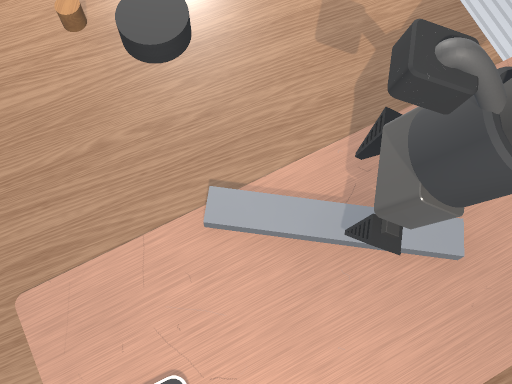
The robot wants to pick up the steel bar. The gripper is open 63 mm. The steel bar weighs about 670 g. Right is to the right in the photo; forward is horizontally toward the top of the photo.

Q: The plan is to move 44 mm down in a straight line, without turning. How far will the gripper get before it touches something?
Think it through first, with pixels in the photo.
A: Path of the gripper's tip: (353, 193) to (343, 211)
Height above the table: 24 mm to -20 mm
After 10 mm, a finger hits the steel bar at (349, 239).
Answer: About 10 mm
